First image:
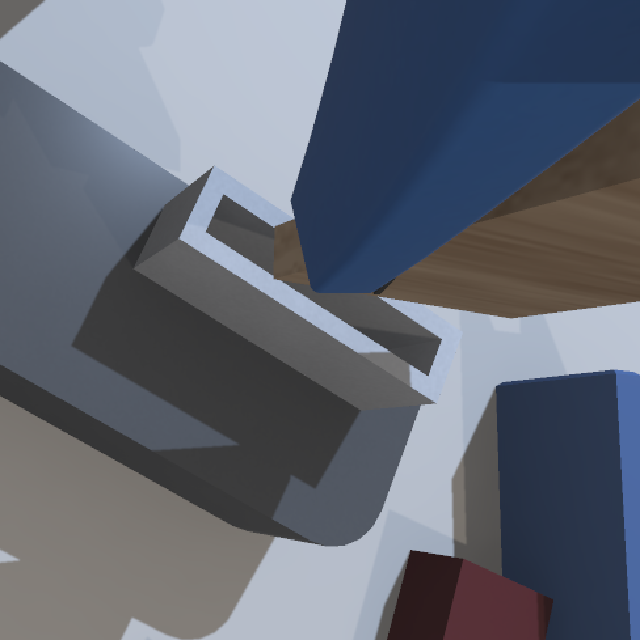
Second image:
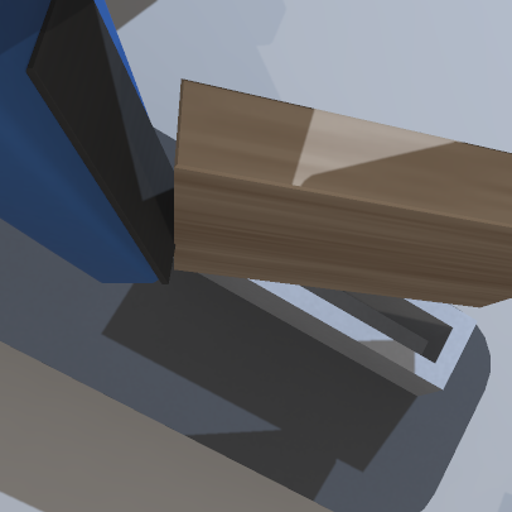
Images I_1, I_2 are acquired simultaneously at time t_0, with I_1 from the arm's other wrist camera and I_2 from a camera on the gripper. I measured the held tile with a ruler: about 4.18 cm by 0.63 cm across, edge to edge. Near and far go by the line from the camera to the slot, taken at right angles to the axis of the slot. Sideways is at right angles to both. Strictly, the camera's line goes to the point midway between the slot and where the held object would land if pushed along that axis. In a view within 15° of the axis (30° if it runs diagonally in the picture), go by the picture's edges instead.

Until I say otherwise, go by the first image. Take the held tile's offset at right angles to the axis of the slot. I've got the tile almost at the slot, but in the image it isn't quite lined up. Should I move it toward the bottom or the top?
top
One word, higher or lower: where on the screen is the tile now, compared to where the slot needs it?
lower
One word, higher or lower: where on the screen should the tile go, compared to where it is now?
higher
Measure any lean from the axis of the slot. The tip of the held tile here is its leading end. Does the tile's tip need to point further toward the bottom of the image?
Yes
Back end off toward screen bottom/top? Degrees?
Toward screen bottom, 5°
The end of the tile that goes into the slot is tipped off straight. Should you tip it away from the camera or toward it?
away
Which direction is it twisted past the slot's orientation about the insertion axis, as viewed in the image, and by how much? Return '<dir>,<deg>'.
counterclockwise,25
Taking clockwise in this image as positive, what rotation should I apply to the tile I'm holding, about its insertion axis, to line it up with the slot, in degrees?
+25°
